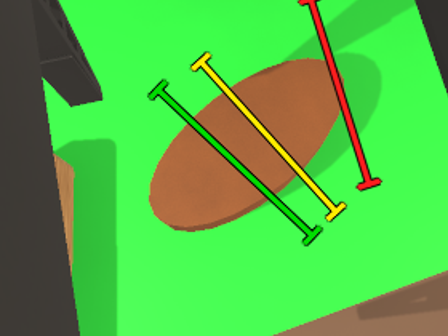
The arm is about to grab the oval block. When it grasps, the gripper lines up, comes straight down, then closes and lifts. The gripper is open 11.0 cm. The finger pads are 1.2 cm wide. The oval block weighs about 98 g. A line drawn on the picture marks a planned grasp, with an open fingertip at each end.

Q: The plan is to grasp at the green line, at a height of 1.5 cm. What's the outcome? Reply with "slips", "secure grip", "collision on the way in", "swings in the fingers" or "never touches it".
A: secure grip
